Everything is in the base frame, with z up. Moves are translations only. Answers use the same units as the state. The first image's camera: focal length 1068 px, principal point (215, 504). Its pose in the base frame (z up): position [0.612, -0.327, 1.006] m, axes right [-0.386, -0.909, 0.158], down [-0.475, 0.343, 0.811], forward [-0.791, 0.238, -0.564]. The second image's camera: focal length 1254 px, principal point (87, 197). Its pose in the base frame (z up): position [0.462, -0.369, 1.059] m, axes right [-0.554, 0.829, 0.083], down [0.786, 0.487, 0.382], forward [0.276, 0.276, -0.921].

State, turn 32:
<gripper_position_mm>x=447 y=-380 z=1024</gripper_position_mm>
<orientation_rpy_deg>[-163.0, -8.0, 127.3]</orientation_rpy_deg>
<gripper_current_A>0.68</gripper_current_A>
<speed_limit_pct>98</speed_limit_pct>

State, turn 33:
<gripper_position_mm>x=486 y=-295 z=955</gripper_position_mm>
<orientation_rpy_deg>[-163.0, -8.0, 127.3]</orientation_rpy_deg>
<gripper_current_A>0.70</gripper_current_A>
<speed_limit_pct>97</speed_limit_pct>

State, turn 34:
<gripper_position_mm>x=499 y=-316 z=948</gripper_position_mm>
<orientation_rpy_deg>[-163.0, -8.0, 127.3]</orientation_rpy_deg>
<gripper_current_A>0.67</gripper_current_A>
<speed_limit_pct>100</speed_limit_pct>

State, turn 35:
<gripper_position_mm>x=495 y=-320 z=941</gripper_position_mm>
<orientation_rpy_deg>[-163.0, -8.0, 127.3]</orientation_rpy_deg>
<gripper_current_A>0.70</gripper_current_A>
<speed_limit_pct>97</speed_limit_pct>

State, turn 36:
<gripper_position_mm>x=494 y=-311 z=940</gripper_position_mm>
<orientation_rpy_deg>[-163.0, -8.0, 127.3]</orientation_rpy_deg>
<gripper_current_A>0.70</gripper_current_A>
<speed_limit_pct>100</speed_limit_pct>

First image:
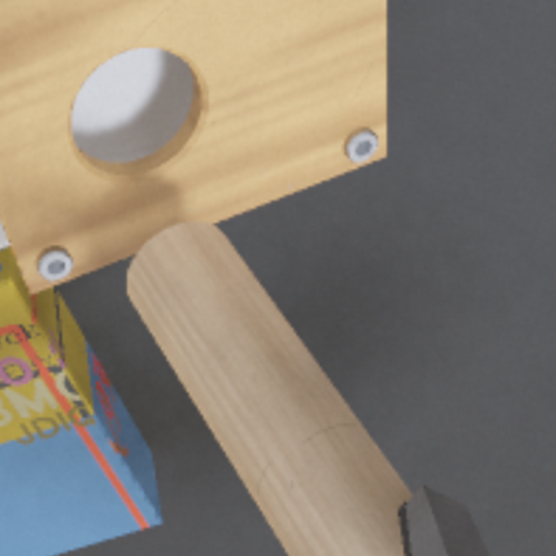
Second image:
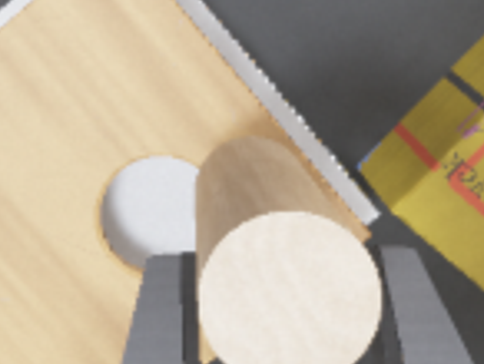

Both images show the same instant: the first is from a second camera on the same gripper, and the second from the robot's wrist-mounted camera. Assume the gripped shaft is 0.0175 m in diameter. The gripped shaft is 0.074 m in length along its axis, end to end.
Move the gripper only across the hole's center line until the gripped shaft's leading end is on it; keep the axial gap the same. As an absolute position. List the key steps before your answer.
Now at x=494 y=-311 z=940
Move by x=15 y=-7 z=-1
x: 494 + 15 = 509
y: -311 - 7 = -318
z: 940 - 1 = 939
=> x=509 y=-318 z=939

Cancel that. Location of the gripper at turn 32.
x=447 y=-380 z=1024
